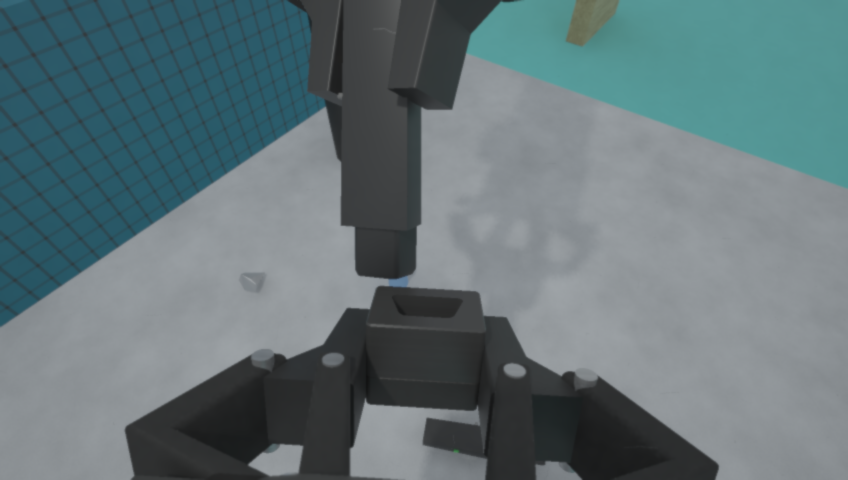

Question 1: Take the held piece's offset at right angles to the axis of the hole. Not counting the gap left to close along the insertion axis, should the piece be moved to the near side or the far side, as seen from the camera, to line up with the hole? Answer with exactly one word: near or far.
near
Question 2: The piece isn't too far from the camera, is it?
Yes, it is.
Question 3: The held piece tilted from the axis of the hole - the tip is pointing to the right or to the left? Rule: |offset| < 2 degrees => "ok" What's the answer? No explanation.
ok
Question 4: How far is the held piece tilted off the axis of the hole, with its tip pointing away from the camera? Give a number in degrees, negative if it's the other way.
-12
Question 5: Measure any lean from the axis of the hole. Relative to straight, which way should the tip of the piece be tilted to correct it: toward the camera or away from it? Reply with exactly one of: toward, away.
away
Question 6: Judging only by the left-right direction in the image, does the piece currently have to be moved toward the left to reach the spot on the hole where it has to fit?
No
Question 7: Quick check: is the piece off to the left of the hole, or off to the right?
It's off to the left.
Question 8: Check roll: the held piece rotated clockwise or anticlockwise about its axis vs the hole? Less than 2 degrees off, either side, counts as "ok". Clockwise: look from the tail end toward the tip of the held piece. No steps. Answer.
clockwise
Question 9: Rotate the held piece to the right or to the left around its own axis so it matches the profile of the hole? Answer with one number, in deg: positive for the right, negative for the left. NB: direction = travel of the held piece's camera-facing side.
15
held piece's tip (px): (381, 274)
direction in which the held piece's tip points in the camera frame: [-0.02, 0.98, 0.18]
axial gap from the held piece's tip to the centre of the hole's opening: 1 mm
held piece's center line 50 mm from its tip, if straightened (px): (384, 85)
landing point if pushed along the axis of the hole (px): (381, 278)
